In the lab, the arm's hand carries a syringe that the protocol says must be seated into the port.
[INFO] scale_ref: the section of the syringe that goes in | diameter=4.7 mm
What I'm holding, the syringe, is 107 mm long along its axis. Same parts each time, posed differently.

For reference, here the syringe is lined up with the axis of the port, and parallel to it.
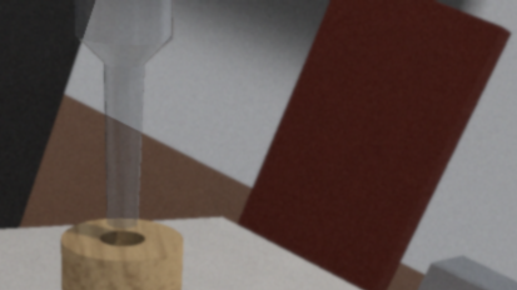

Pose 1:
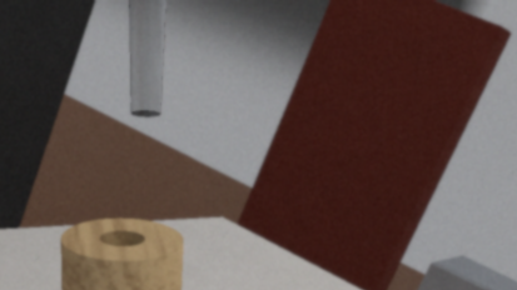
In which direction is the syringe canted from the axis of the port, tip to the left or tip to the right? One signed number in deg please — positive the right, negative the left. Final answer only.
0
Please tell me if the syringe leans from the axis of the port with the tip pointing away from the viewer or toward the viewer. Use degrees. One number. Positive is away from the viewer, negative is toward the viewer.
0
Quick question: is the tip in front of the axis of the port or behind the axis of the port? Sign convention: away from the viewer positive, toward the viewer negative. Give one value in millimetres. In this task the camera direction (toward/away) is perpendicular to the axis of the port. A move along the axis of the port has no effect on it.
+6
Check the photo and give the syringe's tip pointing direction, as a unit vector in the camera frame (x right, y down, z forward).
[-0.02, 0.90, 0.44]

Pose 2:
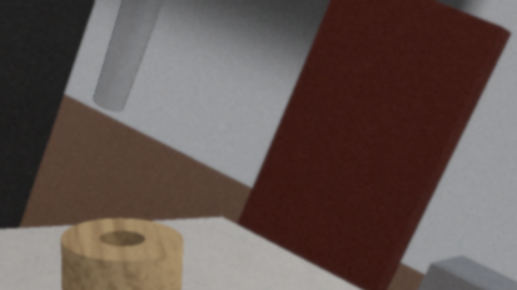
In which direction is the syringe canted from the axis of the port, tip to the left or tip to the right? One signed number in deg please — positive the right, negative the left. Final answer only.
-17
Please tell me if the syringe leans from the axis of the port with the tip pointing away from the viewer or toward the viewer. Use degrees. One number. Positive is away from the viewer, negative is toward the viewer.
+10
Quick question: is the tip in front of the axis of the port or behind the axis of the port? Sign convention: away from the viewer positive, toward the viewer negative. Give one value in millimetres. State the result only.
+1
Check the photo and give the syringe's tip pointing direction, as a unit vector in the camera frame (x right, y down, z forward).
[-0.33, 0.77, 0.54]
